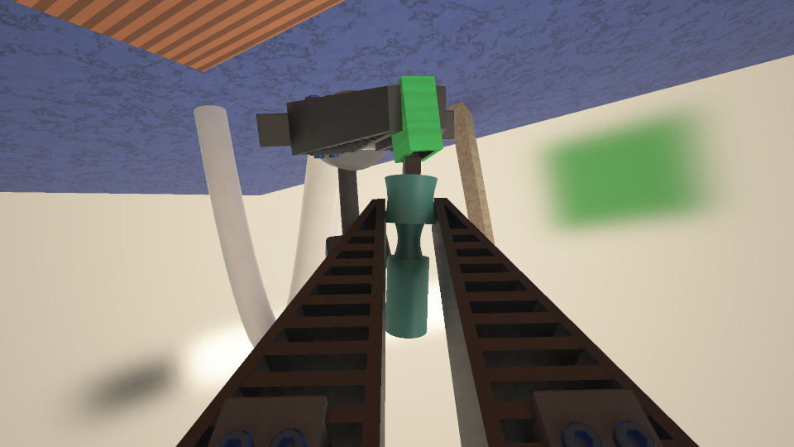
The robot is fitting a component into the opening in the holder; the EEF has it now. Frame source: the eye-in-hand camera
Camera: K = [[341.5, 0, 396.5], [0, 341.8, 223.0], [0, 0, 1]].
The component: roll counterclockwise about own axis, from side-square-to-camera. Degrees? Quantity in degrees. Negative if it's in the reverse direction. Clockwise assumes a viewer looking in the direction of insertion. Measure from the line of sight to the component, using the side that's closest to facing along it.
-5
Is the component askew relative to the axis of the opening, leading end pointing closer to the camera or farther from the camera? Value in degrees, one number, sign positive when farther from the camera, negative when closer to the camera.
-1
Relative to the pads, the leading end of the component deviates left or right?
right
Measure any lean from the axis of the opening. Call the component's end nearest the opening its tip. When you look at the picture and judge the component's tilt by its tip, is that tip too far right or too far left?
The tip is too far right.
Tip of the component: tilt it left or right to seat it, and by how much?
Left by 9°
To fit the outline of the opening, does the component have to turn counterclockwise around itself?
no
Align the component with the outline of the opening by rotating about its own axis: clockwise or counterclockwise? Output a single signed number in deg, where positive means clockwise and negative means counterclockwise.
13
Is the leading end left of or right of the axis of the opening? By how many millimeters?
2.2 mm left
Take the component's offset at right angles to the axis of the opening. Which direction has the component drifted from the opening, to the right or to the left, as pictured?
It has drifted to the left.
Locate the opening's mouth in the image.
(417, 156)
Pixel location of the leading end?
(411, 159)
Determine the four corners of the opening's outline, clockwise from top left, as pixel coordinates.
(402, 161), (414, 151), (434, 150), (420, 160)
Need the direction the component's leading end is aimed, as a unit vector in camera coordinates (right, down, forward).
[0.03, -1.00, -0.01]
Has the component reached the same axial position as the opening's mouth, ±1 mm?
yes
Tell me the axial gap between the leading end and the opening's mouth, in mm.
0.7
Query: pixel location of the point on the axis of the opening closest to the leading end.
(417, 158)
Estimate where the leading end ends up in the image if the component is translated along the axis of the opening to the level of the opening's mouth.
(411, 157)
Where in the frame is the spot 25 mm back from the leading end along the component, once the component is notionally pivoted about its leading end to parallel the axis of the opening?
(420, 230)
